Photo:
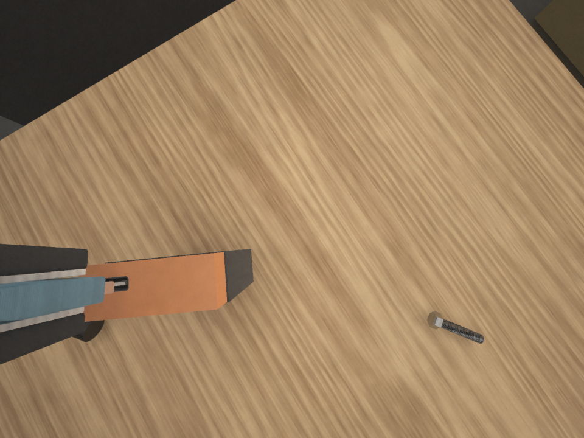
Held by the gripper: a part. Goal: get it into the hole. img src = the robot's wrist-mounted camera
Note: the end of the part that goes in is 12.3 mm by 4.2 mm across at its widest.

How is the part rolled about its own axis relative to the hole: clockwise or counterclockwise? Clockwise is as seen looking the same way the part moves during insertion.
Clockwise
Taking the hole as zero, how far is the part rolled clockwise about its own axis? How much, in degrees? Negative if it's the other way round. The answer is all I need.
3
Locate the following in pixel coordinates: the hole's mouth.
[111, 284]
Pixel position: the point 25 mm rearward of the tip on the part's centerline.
[26, 297]
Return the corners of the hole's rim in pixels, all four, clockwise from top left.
[95, 280], [127, 277], [127, 289], [95, 292]
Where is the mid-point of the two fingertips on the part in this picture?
[72, 289]
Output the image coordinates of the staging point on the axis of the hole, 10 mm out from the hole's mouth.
[90, 289]
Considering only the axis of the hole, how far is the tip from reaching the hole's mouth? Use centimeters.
0.67 cm
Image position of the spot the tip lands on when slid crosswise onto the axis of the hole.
[98, 287]
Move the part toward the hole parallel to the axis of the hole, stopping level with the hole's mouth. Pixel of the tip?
[111, 284]
